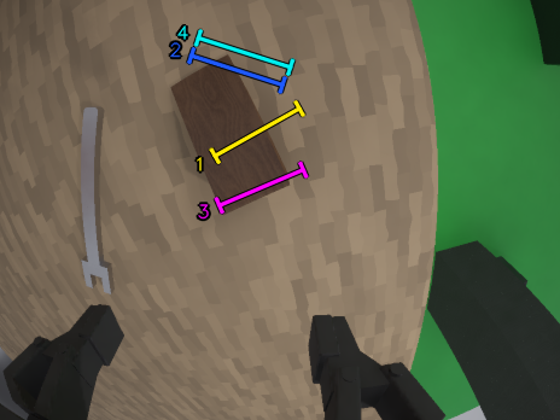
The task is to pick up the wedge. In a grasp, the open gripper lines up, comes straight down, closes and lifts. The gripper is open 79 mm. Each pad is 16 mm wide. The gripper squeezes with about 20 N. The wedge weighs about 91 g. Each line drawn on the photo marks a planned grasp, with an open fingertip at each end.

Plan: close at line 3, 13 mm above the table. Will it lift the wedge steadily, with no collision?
Yes
